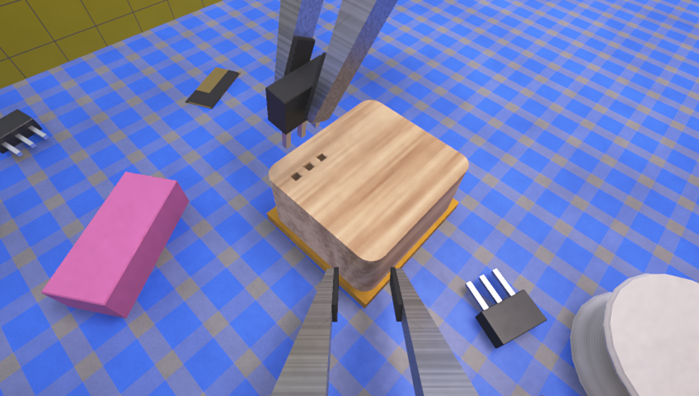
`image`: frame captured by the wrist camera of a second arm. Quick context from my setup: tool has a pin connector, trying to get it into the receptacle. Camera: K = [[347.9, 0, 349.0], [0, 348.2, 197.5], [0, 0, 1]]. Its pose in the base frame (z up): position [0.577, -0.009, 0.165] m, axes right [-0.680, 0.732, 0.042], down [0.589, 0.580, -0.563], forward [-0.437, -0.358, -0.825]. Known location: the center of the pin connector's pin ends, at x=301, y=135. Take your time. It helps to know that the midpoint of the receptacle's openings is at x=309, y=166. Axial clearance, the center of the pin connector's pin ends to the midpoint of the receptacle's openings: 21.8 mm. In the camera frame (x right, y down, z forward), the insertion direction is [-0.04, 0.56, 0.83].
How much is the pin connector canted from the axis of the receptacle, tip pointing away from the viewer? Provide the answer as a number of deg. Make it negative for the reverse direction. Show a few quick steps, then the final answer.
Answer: Tip at x=301, y=135
20 mm back along its center line: x=302, y=99
If it were straight, that would be at x=297, y=95
The difference has a component of 3.9 px toward the viewer
At about 1.87 px/mm, that's 3.9 / 1.87 = 2.1 mm
Its top leans asin(2.1 / 20) = 6° that way, so its tip points away from the viewer
Answer: 6
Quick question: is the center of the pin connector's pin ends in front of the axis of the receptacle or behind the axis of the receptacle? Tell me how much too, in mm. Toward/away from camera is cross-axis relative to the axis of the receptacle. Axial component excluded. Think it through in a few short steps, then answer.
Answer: Tip at x=301, y=135, receptacle at x=309, y=166
Gap along the axis ≈ 21.8 mm
Pushed straight in, it lands at x=304, y=169
Its miss has a component of 2.8 px toward the viewer
Scale that way ≈ 1.7 px/mm
Offset = 2.8 / 1.7 = 1.6 mm
Answer: 1.6 mm in front
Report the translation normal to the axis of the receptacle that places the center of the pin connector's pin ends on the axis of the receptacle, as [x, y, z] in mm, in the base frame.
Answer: [-2.7, 0.0, 0.0]
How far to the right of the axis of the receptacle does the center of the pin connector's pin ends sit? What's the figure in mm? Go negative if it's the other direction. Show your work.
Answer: Tip at x=301, y=135, receptacle at x=309, y=166
Gap along the axis ≈ 21.8 mm
Pushed straight in, it lands at x=304, y=169
Its miss has a component of 4.5 px to the left
Scale that way ≈ 2.2 px/mm
Offset = 4.5 / 2.2 = 2.0 mm
Answer: -2.0
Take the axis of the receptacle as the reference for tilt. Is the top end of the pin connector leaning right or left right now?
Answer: Right
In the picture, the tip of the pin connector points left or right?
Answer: left
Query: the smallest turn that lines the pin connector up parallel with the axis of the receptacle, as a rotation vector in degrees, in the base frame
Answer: [8, 0, 0]
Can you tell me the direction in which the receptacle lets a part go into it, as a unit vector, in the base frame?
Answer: [0.00, 0.00, -1.00]
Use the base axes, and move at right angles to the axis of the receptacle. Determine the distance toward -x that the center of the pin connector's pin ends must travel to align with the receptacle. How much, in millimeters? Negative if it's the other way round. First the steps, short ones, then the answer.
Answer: Move to the right ≈ 2.1 mm, along [-0.78, 0.63, 0.00]
Move away from the viewer ≈ 1.7 mm, along [-0.63, -0.78, 0.00]
x: 2.1 × -0.78 + 1.7 × -0.63 = -2.7 mm
Answer: 2.7
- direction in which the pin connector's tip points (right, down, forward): [-0.14, 0.48, 0.86]
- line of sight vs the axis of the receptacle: 40°
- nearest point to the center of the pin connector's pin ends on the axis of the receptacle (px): x=306, y=131
